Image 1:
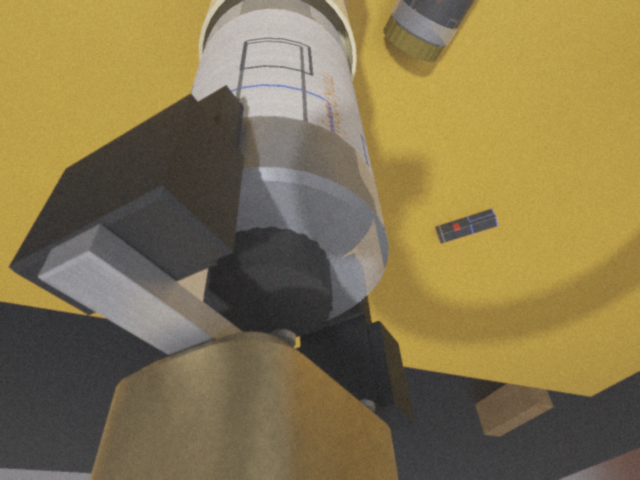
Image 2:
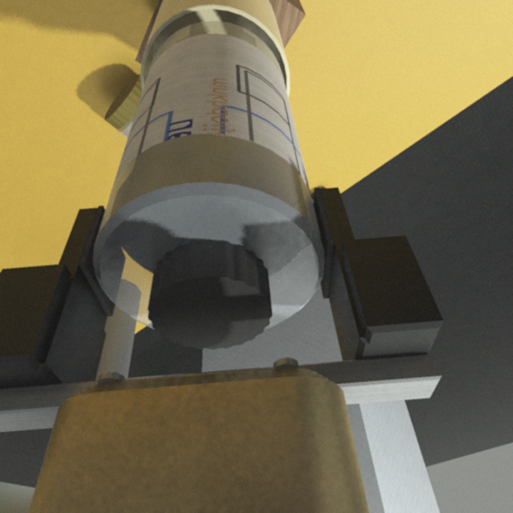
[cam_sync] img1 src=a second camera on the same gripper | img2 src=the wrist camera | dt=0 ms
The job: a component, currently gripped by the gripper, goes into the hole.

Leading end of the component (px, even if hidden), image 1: (276, 71)
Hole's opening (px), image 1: (278, 64)
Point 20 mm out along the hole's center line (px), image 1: (278, 85)
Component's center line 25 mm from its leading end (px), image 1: (275, 99)
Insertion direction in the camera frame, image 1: [-0.05, -0.72, 0.69]
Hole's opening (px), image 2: (216, 88)
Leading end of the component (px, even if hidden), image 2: (217, 93)
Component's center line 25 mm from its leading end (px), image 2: (216, 120)
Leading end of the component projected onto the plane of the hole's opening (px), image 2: (217, 87)
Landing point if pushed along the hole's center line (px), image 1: (277, 64)
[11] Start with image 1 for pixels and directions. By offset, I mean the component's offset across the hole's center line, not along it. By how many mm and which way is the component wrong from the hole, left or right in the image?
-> 0.8 mm left
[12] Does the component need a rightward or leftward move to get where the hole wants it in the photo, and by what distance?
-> Rightward, 0.8 mm
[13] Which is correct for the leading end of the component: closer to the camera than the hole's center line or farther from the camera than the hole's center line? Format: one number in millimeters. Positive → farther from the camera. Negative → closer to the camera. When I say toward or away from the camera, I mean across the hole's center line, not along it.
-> -0.1
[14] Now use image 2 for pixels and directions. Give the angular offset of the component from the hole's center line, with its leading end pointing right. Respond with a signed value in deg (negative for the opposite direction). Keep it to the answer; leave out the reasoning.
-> 0
